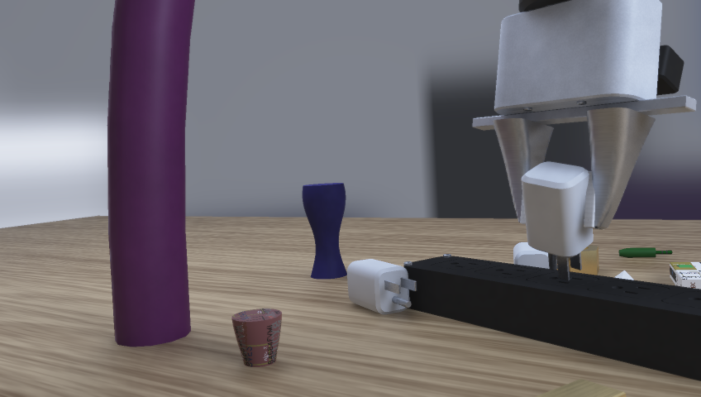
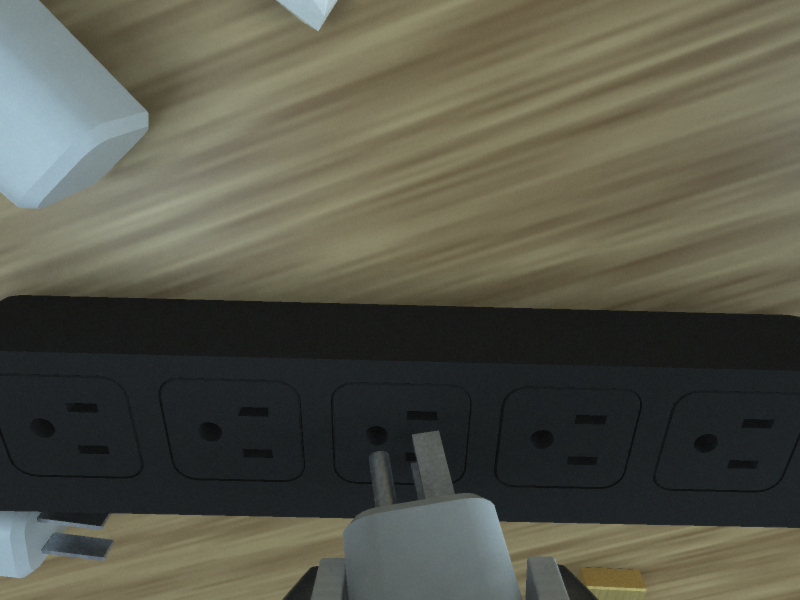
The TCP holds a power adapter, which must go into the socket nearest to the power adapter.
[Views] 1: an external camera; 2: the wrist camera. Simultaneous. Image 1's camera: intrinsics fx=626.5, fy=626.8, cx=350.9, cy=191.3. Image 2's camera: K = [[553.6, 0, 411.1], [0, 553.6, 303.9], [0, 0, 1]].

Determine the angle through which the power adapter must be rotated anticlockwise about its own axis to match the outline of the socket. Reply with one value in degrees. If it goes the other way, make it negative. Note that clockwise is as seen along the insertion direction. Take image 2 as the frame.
-2
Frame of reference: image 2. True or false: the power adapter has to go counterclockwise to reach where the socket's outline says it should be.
False.
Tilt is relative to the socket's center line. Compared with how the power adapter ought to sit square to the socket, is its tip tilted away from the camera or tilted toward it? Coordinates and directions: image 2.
Toward it
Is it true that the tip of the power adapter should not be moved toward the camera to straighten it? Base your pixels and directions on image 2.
Yes
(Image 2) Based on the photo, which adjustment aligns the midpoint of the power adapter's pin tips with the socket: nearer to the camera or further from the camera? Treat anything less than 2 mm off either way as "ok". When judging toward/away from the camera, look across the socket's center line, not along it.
ok
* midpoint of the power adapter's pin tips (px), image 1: (562, 271)
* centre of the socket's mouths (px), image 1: (562, 279)
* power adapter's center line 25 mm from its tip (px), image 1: (559, 233)
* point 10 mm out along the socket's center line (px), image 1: (561, 262)
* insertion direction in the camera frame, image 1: [0.06, 1.00, 0.06]
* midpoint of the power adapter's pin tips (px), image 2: (403, 450)
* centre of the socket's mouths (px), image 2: (400, 436)
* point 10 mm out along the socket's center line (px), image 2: (399, 464)
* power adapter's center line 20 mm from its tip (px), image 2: (418, 533)
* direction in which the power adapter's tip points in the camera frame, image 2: [-0.18, -0.69, 0.70]
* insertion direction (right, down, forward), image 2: [0.00, -0.43, 0.90]
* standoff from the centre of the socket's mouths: 4.8 mm
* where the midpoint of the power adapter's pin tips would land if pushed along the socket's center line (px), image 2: (403, 437)
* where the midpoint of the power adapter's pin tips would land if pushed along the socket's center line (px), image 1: (562, 279)
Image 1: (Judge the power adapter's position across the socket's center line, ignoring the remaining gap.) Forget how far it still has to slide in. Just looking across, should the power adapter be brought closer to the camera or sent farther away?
farther away
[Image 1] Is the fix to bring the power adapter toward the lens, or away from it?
Away from the lens, 0.7 mm.
